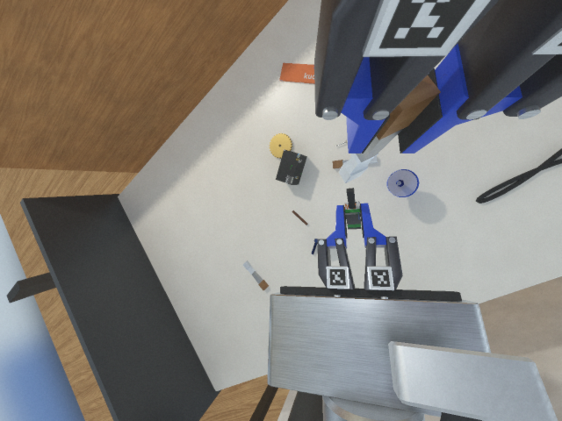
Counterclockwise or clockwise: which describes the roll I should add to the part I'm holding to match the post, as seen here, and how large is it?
Clockwise, 27°.
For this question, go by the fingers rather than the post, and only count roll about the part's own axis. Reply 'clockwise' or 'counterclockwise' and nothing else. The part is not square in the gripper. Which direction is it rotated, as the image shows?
counterclockwise
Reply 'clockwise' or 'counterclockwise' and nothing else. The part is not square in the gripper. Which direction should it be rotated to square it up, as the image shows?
clockwise
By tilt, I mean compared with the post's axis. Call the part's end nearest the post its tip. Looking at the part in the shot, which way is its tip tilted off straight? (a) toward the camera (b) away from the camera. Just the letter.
b
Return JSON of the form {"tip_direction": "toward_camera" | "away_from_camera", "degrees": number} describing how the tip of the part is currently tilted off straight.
{"tip_direction": "away_from_camera", "degrees": 13}
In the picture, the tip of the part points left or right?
left
